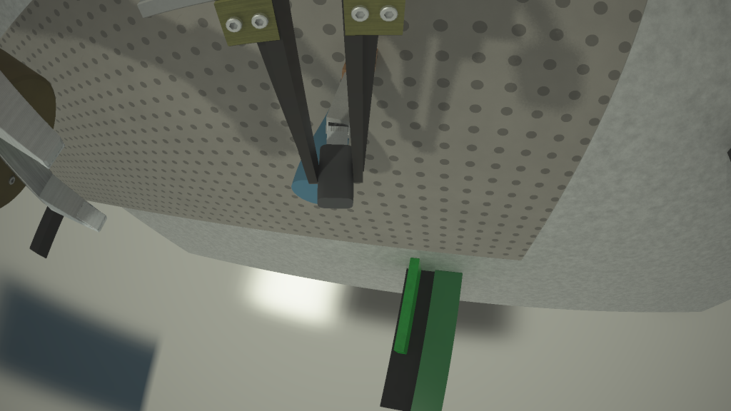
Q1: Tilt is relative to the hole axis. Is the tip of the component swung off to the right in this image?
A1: No.
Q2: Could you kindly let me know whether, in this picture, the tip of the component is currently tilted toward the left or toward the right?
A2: The tip is tilted toward the left.
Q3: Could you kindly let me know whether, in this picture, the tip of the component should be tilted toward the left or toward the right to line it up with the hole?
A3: The tip should be tilted toward the right.
